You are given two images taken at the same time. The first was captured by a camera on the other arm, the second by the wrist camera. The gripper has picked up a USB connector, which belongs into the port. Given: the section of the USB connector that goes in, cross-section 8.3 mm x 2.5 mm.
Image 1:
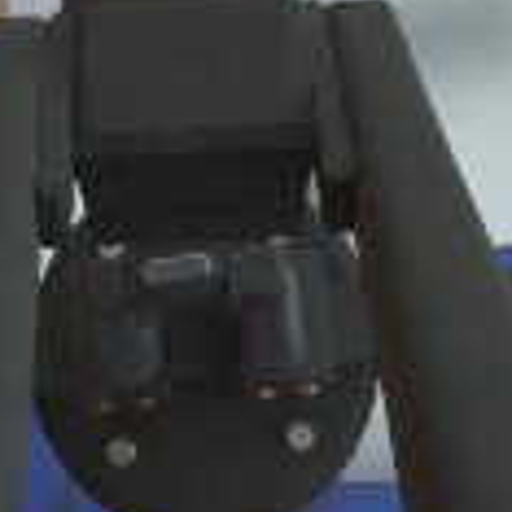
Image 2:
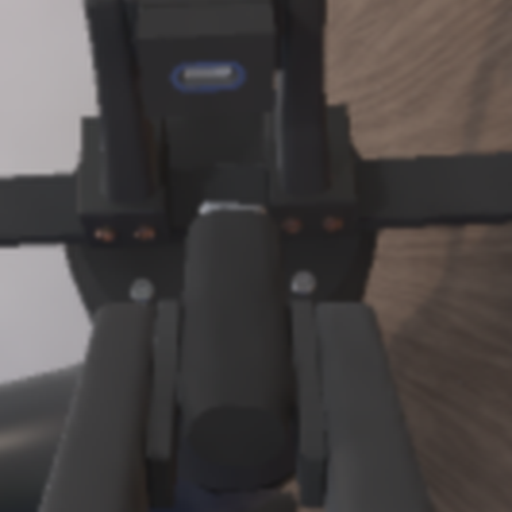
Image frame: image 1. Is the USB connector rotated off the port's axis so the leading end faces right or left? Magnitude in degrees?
left, 1 deg
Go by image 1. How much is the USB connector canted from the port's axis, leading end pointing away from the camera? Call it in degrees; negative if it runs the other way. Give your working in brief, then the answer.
Leading end at (176, 268)
30 mm back along its center line: (183, 272)
If it were straight, that would be at (182, 333)
The difference has a component of 58.7 px farther from the camera
At about 7.33 px/mm, that's 58.7 / 7.33 = 8.0 mm
Its back end leans asin(8.0 / 30) = 15° that way, so its leading end points closer to the camera
Answer: -15
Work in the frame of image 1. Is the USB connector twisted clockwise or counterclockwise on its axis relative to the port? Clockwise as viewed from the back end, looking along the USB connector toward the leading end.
clockwise
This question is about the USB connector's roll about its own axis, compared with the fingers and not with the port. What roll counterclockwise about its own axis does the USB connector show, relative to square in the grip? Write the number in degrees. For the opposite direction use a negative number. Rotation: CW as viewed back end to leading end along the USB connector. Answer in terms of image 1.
-4
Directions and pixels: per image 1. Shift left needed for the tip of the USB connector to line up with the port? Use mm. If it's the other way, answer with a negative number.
-2.7
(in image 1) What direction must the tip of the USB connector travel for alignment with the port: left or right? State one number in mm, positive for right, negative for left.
2.7
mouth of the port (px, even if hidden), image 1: (194, 172)
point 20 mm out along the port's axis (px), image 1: (197, 238)
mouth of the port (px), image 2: (208, 76)
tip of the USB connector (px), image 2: (233, 212)
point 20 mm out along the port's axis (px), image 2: (210, 163)
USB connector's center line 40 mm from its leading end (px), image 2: (236, 404)
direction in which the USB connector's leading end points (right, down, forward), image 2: [0.00, -0.44, 0.90]
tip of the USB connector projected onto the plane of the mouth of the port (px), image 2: (226, 77)
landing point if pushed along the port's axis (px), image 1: (166, 177)
